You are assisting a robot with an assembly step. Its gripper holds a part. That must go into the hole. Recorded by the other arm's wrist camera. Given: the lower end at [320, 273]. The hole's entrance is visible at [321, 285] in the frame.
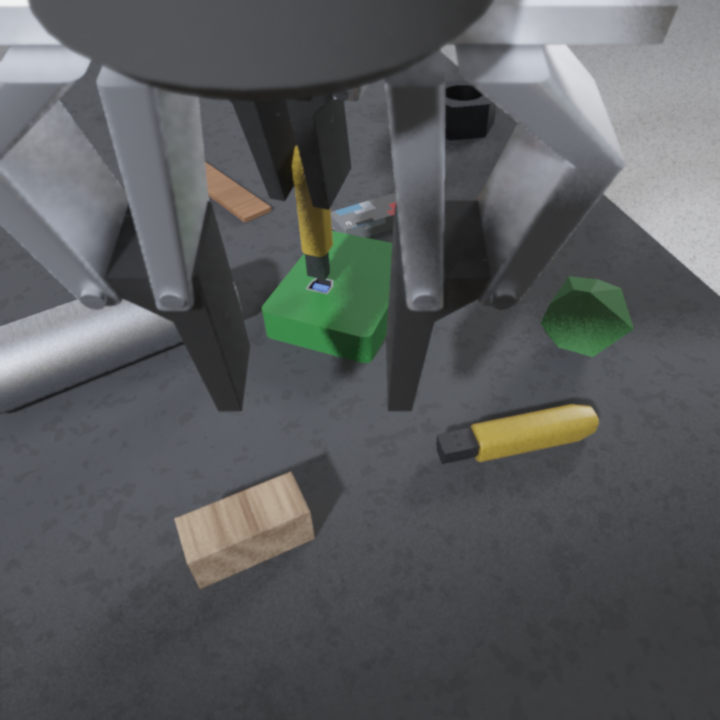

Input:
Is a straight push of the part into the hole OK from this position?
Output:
Yes. It's lined up and straight, so push it straight in.
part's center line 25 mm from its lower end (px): [314, 219]
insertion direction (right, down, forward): [0.03, 0.70, 0.71]
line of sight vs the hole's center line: 52°
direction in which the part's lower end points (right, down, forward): [0.03, 0.70, 0.71]
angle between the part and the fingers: 14°

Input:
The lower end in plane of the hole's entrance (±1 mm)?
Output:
no
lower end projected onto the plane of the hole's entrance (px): [321, 285]
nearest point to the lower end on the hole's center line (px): [319, 273]
